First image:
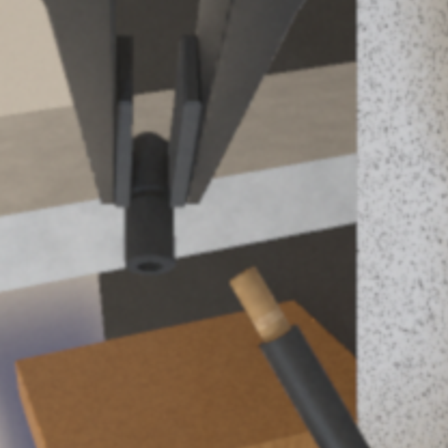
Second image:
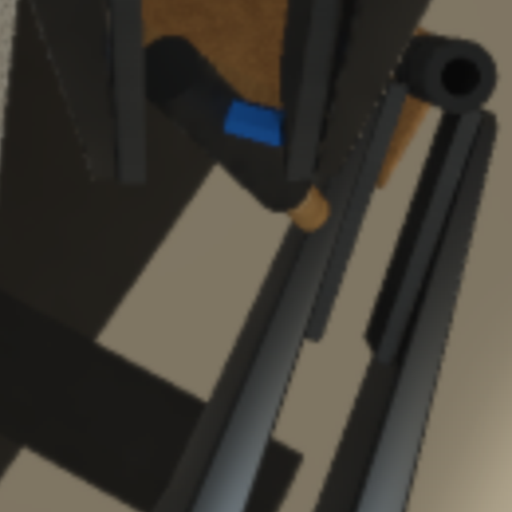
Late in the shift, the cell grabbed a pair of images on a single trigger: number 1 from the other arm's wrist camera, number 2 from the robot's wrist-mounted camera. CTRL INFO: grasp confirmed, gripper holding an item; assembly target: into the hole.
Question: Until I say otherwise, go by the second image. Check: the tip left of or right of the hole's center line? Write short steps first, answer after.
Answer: Tip at (311, 212), hole at (460, 76)
Gap along the axis ≈ 8.0 mm
Pushed straight in, it lands at (304, 202)
Its miss has a component of 154.6 px left
Scale that way ≈ 8.89 px/mm
Offset = 154.6 / 8.89 = 17.4 mm
Answer: left
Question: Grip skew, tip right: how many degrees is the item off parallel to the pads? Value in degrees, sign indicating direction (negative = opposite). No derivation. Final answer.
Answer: +22
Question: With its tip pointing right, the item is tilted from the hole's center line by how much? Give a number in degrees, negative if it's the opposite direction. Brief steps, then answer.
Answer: Tip at (311, 212)
30 mm back along its center line: (214, 115)
If it were straight, that would be at (344, 257)
The difference has a component of 127.0 px left
At about 10.91 px/mm, that's 127.0 / 10.91 = 11.6 mm
Its rear end leans asin(11.6 / 30) = 23° that way, so its tip points right
Answer: +23
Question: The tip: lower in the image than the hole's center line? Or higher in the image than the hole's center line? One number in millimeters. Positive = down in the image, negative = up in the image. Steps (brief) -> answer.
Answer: Tip at (311, 212), hole at (460, 76)
Gap along the axis ≈ 8.0 mm
Pushed straight in, it lands at (304, 202)
Its miss has a component of 126.1 px down in the image
Scale that way ≈ 8.83 px/mm
Offset = 126.1 / 8.83 = 14.3 mm
Answer: +14.3
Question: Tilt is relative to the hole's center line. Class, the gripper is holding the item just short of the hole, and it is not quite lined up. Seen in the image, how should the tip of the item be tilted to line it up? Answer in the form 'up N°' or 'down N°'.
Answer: up 25°
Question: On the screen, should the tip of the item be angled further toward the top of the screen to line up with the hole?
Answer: Yes
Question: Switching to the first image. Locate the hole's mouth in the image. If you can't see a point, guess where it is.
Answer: (150, 266)
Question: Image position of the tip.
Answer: (242, 273)
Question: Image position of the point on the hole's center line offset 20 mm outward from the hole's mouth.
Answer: (152, 389)
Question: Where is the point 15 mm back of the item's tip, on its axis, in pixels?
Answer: (297, 368)
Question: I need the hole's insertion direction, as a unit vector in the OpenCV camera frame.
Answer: [0.00, -0.89, 0.45]
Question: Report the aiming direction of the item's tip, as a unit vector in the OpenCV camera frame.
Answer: [-0.50, -0.86, 0.13]
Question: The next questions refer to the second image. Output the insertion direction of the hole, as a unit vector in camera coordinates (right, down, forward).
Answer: [0.01, -0.09, 1.00]
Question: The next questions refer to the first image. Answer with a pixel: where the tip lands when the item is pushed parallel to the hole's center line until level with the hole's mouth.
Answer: (238, 221)
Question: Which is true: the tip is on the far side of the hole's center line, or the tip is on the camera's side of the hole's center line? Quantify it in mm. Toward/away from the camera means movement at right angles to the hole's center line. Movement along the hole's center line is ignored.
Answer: camera's side, 17.8 mm
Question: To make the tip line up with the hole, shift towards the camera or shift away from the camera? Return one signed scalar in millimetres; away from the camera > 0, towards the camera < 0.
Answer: +17.8
